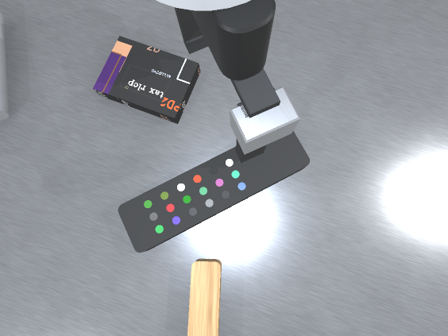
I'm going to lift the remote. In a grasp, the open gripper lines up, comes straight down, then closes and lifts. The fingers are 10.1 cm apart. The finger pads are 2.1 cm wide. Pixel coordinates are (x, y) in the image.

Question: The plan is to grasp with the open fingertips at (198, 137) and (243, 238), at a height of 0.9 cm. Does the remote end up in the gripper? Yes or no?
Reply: Yes
